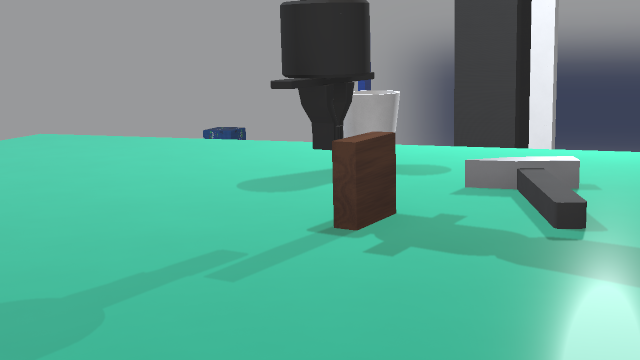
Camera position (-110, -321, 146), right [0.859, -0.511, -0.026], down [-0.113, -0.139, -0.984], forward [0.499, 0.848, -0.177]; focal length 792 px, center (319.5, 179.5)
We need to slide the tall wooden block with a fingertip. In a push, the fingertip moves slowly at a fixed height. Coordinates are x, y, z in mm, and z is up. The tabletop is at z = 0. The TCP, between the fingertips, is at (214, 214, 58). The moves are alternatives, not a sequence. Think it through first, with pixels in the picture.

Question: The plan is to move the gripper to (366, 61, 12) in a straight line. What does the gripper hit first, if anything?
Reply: Path of the gripper's tip: (328, 148) to (613, 212)
Height above the table: 58 mm to 12 mm
After 6 mm, a finger hits the tall wooden block at (350, 150).
Answer: The tall wooden block

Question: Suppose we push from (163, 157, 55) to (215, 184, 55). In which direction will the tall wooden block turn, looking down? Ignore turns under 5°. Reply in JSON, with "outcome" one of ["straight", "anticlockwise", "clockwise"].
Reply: Center of mass: (365, 178)
Path: (308, 167) to (350, 156)
The line of the push goes through the center of mass.
That leaves almost no lever to turn it.
Answer: {"outcome": "straight"}

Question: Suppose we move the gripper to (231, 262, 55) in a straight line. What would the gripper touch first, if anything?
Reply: Path of the gripper's tip: (328, 148) to (316, 143)
Height above the table: 58 mm to 55 mm
Nothing is in the way.
Answer: Nothing

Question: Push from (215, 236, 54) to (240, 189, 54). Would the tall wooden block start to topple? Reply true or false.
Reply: Center of mass: (365, 178)
Path: (316, 150) to (373, 153)
The push is 54 mm up, and the edge of the base is 10 mm past the center of mass.
Tipping takes table friction over about 0.2, and most tables have more.
Answer: true

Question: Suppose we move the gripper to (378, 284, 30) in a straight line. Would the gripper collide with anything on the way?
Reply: Path of the gripper's tip: (328, 148) to (435, 154)
Height above the table: 58 mm to 30 mm
Nothing is in the way.
Answer: No.

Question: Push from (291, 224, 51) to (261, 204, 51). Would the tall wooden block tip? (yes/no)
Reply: Center of mass: (365, 178)
Path: (399, 147) to (384, 153)
The push is 51 mm up, and the edge of the base is 33 mm past the center of mass.
Tipping takes table friction over about 0.6, and most tables have less.
Answer: no
